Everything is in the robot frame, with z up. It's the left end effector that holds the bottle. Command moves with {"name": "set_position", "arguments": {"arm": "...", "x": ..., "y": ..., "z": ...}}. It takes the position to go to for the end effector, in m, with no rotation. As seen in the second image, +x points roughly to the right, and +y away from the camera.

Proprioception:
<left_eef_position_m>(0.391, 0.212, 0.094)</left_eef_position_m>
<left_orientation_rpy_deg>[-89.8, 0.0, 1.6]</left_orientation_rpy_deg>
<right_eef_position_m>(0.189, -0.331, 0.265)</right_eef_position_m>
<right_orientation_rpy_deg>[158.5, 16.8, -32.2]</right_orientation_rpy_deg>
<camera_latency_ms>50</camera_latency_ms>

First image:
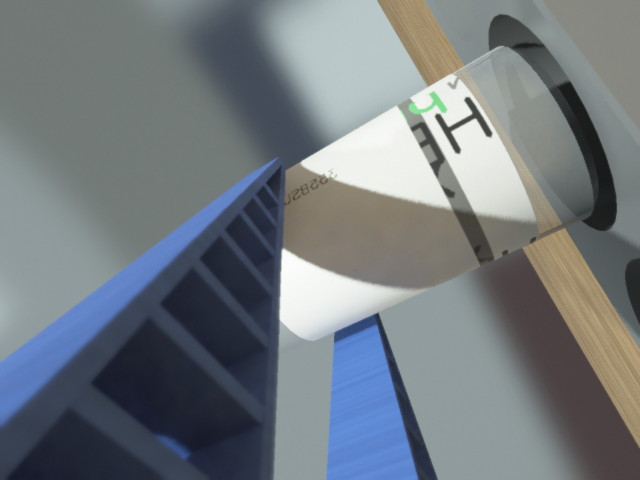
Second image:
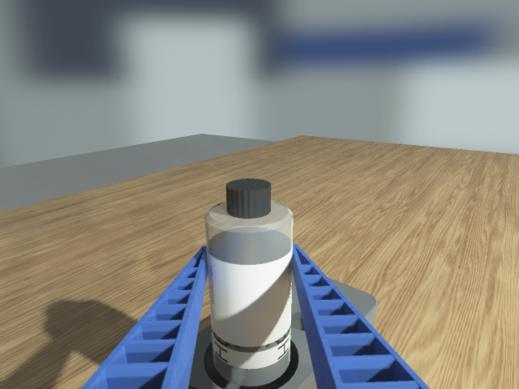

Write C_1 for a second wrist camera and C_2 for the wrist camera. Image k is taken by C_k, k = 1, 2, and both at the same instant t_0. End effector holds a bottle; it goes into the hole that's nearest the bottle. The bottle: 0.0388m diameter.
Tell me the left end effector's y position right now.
0.212 m
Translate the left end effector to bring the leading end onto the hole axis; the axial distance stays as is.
{"name": "set_position", "arguments": {"arm": "left", "x": 0.391, "y": 0.214, "z": 0.094}}
